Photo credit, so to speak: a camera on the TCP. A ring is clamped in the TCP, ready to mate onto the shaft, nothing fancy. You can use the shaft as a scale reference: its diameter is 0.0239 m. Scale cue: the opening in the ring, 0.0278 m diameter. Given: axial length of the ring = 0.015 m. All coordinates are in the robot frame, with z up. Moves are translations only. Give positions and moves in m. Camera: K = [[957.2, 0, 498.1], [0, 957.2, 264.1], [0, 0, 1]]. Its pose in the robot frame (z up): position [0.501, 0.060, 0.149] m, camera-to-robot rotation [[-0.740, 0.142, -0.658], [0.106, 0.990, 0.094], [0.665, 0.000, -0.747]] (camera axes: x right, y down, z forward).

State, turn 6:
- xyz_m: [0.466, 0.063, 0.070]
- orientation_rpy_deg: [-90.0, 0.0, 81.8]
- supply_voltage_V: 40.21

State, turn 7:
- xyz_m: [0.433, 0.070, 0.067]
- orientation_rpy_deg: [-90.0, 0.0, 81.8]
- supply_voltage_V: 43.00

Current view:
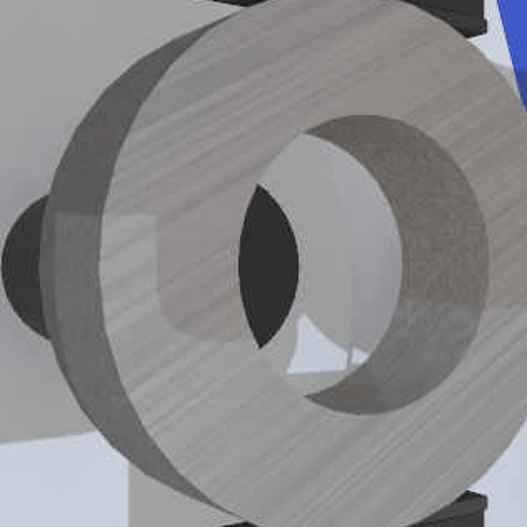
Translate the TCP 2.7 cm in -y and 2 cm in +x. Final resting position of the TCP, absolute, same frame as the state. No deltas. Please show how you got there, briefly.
Now at [0.433, 0.070, 0.067]
Move by [0.020, -0.027, 0.000]
x: 0.433 + 0.020 = 0.453
y: 0.070 - 0.027 = 0.043
z: 0.067 + 0.000 = 0.067
Answer: [0.453, 0.043, 0.067]
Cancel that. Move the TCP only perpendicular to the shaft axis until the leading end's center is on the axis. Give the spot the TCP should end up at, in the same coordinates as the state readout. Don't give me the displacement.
[0.435, 0.070, 0.067]
